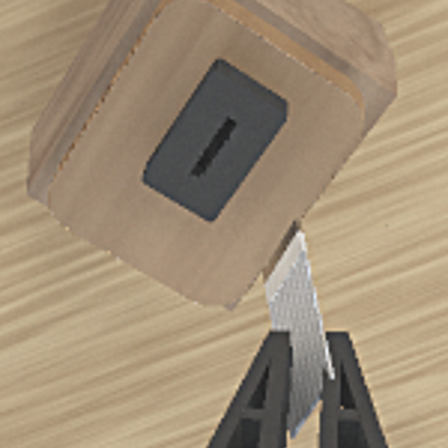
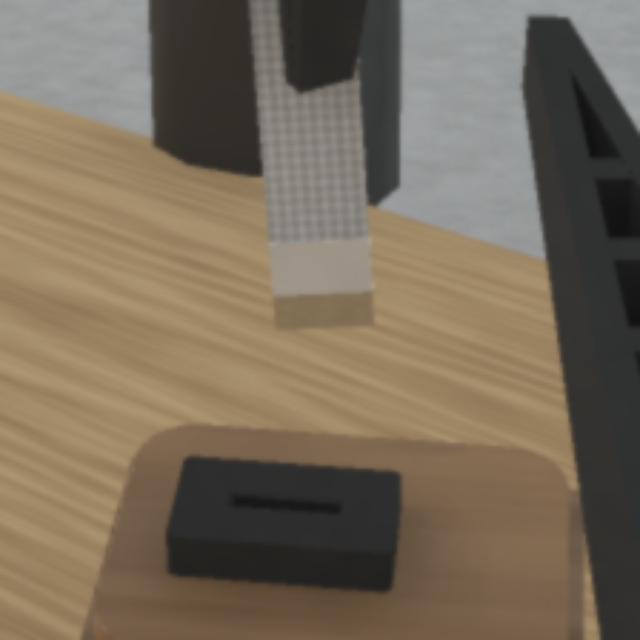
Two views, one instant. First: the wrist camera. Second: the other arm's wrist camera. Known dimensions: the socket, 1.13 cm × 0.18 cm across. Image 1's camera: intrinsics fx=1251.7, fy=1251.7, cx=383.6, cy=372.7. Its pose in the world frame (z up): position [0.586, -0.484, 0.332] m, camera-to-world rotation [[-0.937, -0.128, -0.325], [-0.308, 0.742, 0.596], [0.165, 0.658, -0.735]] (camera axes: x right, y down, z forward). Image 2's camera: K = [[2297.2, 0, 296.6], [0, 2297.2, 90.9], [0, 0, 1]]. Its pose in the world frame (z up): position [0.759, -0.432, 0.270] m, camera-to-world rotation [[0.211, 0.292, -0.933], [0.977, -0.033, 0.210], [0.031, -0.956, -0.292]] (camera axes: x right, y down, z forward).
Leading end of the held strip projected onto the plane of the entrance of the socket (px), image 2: (323,418)
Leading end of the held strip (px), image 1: (281,246)
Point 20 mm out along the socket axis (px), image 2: (288,339)
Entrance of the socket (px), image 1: (213,149)
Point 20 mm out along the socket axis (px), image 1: (199,210)
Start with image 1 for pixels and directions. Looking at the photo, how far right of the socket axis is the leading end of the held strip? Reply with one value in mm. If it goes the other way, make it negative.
13
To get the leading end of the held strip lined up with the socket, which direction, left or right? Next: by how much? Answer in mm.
Left, 13 mm
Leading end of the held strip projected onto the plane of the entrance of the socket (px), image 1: (285,209)
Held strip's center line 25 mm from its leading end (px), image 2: (309,105)
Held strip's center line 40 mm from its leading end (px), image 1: (310,398)
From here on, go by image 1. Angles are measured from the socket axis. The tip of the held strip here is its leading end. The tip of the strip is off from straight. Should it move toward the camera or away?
toward
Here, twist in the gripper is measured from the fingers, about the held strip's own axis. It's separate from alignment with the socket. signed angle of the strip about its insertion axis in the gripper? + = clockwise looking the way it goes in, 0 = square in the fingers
+31.1°
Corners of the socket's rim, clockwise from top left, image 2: (232,493), (342,501), (340,512), (230,504)
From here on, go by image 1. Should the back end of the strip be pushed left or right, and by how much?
Left, 8.1°
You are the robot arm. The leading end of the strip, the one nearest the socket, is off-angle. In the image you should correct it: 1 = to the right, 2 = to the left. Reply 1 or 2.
1
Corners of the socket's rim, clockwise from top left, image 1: (227,118), (237,125), (199,179), (189,173)
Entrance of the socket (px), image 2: (286,503)
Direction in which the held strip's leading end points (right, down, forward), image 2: [0.07, 0.93, 0.35]
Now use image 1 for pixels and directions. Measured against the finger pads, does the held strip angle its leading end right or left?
Left
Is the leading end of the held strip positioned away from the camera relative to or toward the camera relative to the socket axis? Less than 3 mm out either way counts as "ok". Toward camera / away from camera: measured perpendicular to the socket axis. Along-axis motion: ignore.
Away
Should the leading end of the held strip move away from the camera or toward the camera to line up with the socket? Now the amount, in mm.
Toward, 8 mm
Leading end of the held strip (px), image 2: (325,326)
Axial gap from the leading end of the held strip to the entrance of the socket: 12 mm
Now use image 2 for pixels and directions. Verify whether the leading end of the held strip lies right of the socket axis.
Yes
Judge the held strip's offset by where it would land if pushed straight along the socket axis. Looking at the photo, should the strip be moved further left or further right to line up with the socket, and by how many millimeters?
Further left, 4 mm
